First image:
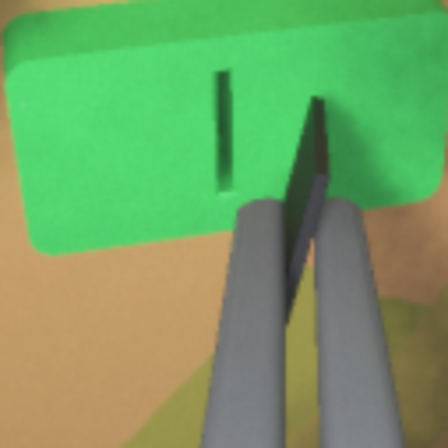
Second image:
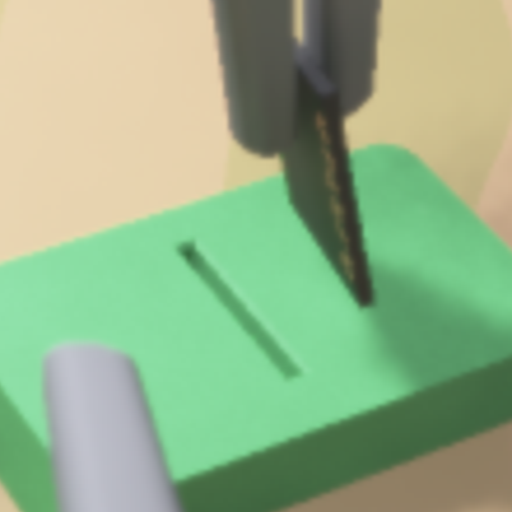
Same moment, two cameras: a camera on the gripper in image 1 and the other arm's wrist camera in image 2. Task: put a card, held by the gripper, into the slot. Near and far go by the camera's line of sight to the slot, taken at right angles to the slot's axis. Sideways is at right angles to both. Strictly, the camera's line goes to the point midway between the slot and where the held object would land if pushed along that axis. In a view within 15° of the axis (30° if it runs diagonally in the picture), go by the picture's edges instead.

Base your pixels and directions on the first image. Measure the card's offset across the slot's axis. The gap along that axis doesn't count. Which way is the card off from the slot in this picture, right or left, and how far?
Right, 9.5 mm
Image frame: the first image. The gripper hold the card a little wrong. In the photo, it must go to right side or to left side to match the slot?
Left side
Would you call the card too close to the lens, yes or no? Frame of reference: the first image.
No
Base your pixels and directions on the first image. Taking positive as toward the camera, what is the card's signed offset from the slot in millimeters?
-5.1 mm
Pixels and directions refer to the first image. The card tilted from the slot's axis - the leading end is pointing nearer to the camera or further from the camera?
further
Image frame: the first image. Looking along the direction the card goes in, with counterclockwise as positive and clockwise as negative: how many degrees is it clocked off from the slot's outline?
-15°
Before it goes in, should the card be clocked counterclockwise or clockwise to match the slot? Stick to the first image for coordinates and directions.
counterclockwise
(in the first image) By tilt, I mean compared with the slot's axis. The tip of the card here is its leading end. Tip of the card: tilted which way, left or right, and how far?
9° to the right
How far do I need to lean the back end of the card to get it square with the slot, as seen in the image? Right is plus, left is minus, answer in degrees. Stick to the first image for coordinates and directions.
9°
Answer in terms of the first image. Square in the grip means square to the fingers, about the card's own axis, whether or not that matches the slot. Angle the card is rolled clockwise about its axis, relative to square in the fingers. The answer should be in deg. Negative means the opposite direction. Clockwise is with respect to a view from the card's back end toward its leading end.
15
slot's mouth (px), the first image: (226, 136)
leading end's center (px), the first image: (299, 164)
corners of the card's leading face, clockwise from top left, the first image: (311, 94), (324, 97), (287, 230), (275, 227)
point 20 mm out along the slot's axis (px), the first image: (252, 211)
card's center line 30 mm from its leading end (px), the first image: (300, 246)
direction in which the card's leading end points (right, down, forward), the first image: [0.01, -0.32, 0.95]
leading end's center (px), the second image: (331, 252)
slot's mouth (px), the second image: (240, 307)
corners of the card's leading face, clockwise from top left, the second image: (289, 204), (304, 199), (376, 304), (359, 310)
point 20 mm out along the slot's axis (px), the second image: (272, 191)
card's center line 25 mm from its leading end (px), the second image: (300, 91)
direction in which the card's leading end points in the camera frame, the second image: [0.27, 0.80, 0.54]
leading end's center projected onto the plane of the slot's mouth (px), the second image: (318, 294)
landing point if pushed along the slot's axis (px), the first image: (288, 137)
